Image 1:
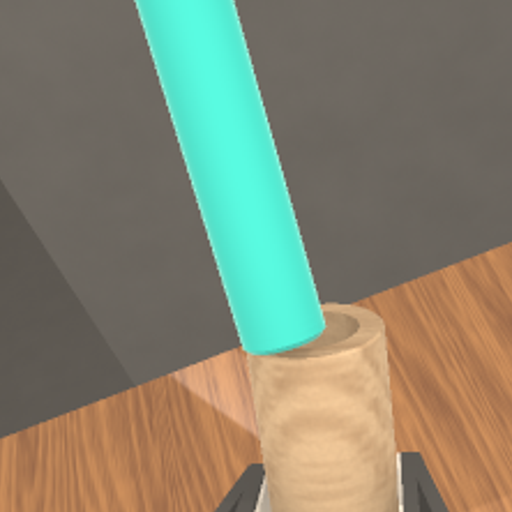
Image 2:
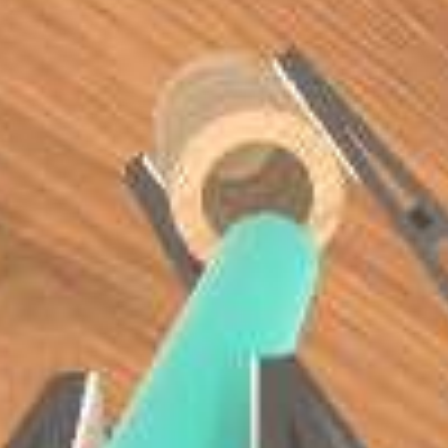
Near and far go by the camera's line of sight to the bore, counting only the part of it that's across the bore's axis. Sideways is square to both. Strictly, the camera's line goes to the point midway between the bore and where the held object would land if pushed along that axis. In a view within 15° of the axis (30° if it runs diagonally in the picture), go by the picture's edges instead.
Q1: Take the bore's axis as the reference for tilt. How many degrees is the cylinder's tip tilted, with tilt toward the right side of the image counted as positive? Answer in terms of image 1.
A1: 8.7°

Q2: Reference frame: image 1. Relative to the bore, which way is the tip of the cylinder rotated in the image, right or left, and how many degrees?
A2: Right, 8.7 degrees

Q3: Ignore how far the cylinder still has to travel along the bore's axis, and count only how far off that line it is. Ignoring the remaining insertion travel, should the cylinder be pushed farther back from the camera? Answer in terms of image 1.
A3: Yes.

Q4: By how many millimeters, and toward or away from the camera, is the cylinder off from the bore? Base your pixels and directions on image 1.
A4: 6.1 mm toward the camera.

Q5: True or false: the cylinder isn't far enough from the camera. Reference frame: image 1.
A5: True

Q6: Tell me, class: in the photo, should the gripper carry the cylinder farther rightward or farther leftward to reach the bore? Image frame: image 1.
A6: It should carry it farther rightward.

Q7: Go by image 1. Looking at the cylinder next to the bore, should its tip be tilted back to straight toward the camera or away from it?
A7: Its tip should be tilted back away from the camera.

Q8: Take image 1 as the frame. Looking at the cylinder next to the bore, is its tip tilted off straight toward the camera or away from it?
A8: Its tip is tilted off toward the camera.

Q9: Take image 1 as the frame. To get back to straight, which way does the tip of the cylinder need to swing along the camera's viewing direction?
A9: Away from the camera
